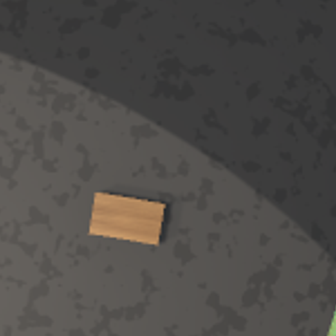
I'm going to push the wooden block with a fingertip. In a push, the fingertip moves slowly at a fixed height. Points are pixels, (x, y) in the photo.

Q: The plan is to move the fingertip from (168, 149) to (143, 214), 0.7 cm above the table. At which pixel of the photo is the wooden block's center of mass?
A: (126, 218)

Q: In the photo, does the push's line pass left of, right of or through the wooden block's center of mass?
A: Right of it

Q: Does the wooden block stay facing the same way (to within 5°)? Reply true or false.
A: false
